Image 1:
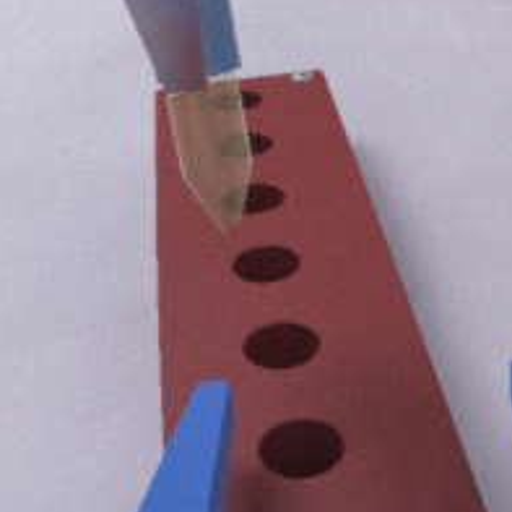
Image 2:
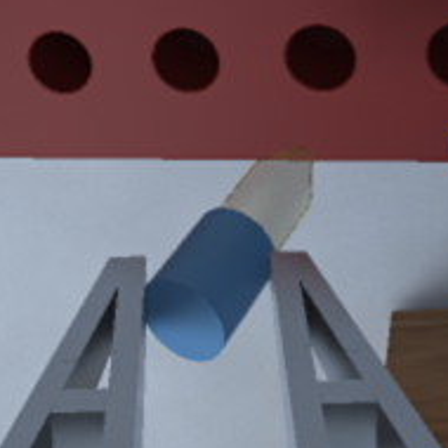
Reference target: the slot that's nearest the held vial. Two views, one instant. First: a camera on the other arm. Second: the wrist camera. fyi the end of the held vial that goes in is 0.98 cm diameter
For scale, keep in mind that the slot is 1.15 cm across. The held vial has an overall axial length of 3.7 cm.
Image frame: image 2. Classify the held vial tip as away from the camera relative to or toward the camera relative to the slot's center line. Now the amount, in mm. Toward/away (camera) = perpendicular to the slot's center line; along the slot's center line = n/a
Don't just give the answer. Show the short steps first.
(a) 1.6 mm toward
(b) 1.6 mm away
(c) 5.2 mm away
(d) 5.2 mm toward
Image 2: tip at (305, 153), slot at (320, 58)
Image 1: tip at (230, 230), slot at (281, 344)
Let g be the gap along the axis, d the offset away from image 2's camera, and s the offset to the right in image 2
s ≈ 2.0 mm
In image 2 it looks 13.8 mm out along the axis: 0.44 g + 0.9 d - 0.01 s = 13.8
In image 1 it looks 16.4 mm out along the axis: 0.8 g + 0.19 d - 0.58 s = 16.4
Solving: g = 20.7 mm, d = 5.2 mm
Final answer: c
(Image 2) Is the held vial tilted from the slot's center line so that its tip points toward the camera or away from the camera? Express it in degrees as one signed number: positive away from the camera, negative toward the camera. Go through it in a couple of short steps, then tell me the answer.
Tip at (305, 153)
30 mm back along its center line: (208, 284)
If it were straight, that would be at (269, 278)
The difference has a component of 34.4 px away from the camera
At about 6.78 px/mm, that's 34.4 / 6.78 = 5.1 mm
Its back end leans asin(5.1 / 30) = 10° that way, so its tip points toward the camera
Final answer: -10
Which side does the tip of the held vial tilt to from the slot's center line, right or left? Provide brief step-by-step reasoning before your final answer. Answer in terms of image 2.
Tip at (305, 153)
30 mm back along its center line: (208, 284)
If it were straight, that would be at (269, 278)
The difference has a component of 57.9 px left
At about 8.22 px/mm, that's 57.9 / 8.22 = 7.0 mm
Its back end leans asin(7.0 / 30) = 13° that way, so its tip points right
Final answer: right
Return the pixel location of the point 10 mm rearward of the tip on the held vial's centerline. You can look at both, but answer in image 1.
(216, 161)
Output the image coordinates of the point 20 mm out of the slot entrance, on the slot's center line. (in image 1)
(270, 230)
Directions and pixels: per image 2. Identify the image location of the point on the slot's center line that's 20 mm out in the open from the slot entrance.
(302, 116)
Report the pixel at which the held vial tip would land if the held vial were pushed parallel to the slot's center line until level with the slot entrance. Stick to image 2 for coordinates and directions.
(323, 89)
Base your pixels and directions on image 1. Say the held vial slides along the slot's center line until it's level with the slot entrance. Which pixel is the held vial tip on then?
(245, 349)
